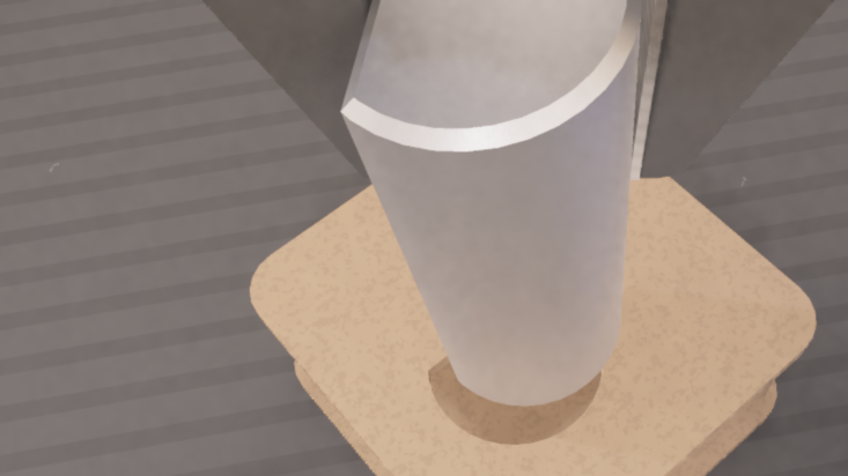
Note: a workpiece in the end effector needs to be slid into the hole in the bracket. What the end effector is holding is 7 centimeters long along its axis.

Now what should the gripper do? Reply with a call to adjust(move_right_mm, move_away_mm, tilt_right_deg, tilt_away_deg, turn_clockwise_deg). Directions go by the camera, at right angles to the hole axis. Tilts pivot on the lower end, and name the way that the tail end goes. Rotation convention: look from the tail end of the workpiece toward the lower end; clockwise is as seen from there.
adjust(-2.3, -0.4, 3, 5, 39)

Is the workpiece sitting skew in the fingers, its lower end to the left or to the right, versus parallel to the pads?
Right

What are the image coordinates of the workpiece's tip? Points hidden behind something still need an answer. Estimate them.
(526, 317)

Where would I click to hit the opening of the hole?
(514, 361)

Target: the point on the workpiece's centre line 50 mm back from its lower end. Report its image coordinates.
(491, 131)

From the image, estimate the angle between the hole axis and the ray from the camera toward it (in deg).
24°

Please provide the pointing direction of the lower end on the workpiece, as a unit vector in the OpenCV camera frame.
[0.07, 0.38, 0.92]

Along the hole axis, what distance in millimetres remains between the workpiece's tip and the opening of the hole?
15 mm

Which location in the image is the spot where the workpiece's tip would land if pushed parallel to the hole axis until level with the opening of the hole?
(528, 358)

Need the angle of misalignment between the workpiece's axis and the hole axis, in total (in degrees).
6°
